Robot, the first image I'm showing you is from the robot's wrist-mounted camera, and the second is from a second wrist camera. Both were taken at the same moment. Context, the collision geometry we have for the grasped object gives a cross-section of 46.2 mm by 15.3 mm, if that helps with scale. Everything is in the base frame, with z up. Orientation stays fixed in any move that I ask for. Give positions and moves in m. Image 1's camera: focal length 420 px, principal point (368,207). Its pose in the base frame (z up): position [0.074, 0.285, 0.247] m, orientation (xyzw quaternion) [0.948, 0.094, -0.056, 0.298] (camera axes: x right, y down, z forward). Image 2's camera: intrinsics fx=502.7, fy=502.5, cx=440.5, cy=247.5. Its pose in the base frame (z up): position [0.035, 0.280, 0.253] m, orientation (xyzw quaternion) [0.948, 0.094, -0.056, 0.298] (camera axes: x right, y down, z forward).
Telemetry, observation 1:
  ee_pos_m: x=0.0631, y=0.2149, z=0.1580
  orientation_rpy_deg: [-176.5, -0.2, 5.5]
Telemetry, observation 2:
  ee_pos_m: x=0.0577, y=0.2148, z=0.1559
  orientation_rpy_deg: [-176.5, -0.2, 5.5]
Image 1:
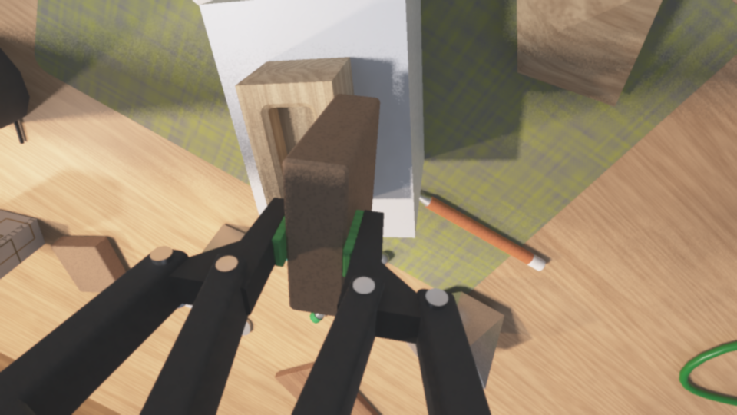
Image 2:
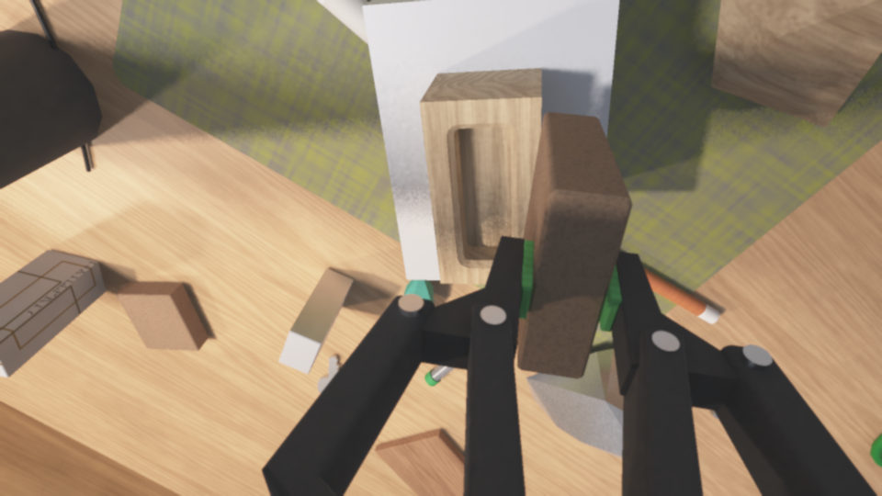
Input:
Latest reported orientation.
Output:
[-176.5, -0.2, 5.5]
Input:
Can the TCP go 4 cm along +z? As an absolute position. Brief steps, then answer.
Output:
Now at x=0.0577, y=0.2148, z=0.1559
Move by x=0.0000, y=0.0000, z=0.0400
x: 0.0577 + 0.0000 = 0.0577
y: 0.2148 + 0.0000 = 0.2148
z: 0.1559 + 0.0400 = 0.1959
Final answer: x=0.0577, y=0.2148, z=0.1959
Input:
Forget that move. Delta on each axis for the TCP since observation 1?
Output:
x=-0.0054, y=-0.0001, z=-0.0021
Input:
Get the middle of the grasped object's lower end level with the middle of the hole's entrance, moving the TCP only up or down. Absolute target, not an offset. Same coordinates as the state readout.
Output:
x=0.0577, y=0.2148, z=0.1543
